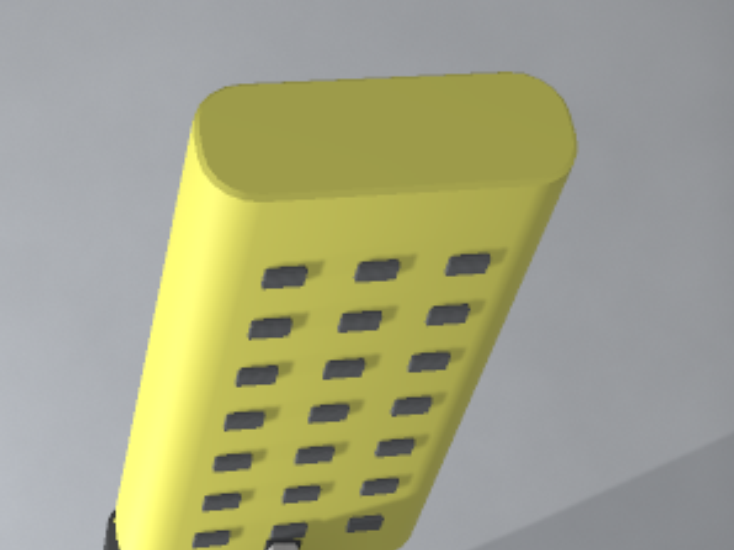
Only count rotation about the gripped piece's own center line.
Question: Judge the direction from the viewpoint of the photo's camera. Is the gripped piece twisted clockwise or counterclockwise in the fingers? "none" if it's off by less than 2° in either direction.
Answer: counterclockwise
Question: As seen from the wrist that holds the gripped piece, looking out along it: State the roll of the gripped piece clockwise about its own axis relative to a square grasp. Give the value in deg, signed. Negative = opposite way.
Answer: 7.2
